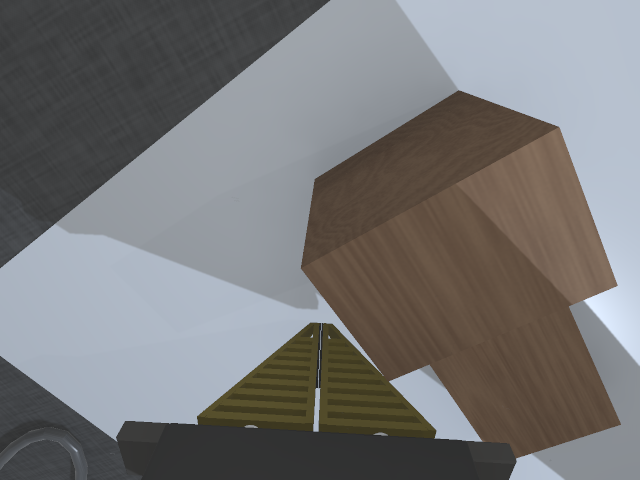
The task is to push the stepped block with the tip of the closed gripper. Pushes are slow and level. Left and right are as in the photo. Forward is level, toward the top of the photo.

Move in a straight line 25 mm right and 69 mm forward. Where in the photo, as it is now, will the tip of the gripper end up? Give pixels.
(396, 164)

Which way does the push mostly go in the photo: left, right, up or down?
up

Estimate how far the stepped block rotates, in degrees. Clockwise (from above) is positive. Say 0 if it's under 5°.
36
